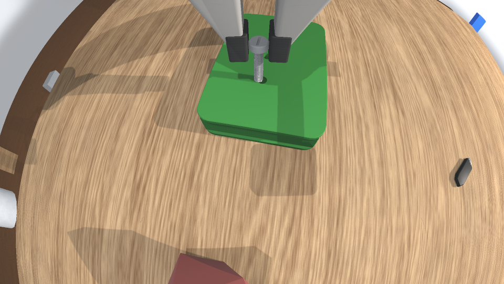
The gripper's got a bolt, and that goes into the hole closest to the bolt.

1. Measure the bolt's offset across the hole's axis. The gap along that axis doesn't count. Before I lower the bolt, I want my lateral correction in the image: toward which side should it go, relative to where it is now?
The right.
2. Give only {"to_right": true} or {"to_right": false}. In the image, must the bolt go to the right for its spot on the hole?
{"to_right": true}
